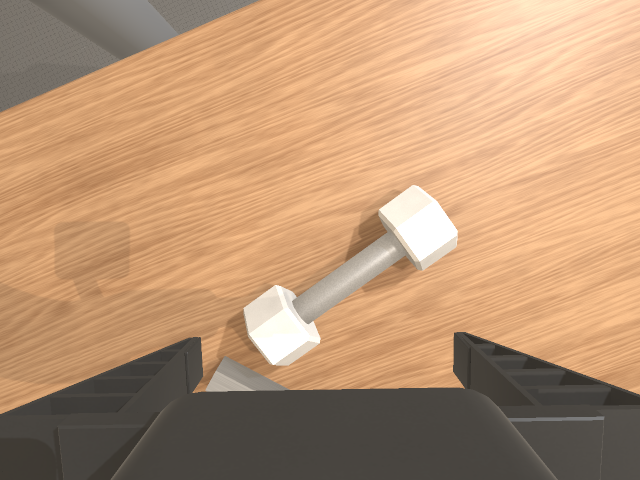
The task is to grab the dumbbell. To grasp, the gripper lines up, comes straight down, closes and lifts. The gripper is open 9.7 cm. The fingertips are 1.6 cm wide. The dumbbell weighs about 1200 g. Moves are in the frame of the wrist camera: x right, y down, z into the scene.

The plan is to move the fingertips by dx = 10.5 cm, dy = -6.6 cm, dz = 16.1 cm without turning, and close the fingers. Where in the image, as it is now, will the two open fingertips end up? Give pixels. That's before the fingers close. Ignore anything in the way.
(395, 213) and (518, 210)

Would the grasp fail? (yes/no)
yes

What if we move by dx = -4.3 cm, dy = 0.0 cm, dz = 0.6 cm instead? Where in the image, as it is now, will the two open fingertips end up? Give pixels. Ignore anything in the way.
(98, 352) and (339, 348)

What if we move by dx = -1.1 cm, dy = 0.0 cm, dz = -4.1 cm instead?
(121, 398) and (462, 392)

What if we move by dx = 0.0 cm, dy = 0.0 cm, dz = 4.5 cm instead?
(228, 330) and (423, 326)

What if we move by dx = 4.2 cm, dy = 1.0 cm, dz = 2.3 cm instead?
(310, 363) and (529, 359)
